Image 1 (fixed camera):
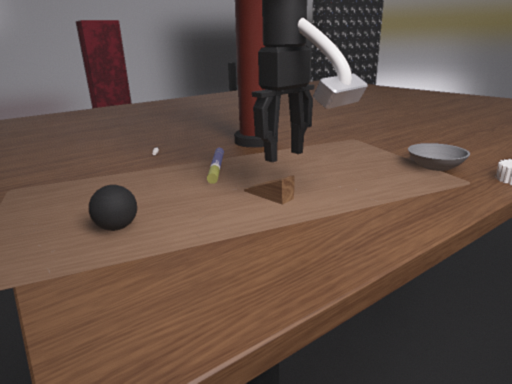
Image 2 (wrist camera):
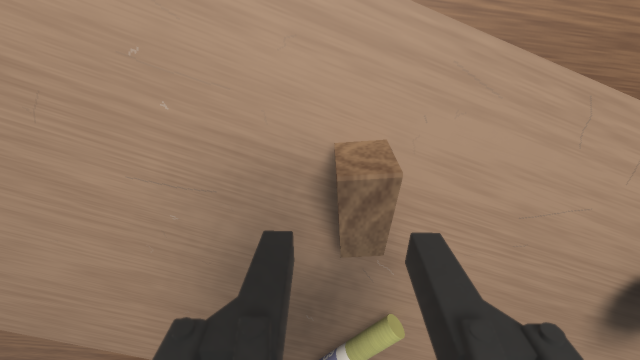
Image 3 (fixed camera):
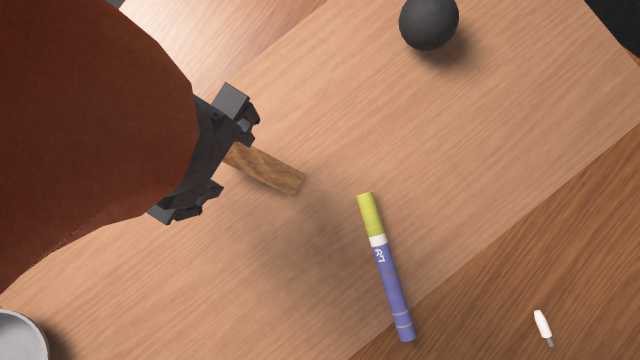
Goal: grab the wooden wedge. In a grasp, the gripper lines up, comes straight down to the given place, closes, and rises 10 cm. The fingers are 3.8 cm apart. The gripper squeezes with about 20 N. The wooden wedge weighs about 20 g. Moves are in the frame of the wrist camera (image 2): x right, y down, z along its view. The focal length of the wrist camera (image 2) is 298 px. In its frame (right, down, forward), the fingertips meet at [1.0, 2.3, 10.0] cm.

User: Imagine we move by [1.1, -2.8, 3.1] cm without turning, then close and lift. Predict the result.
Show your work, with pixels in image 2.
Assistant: Open fingertips: [326, 166] and [413, 167]
Their height above the table: 1.6 cm
Way in: clear.
The fingers overlap it by 1.7 cm from their tips.
Width at the pads: 2.4 cm
Once gripped, the pads press on it head-on.
Weight: about 20 g
Center of mass: [363, 199], 2.2 cm horizontally from the middle of where it's gripped
The pads can hold that.
Answer: It's held firmly, and lifts cleanly.

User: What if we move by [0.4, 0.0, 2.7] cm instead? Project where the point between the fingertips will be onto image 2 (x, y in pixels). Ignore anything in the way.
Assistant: [353, 233]

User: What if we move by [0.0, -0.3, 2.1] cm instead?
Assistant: [345, 228]

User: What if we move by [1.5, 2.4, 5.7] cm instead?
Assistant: [368, 268]
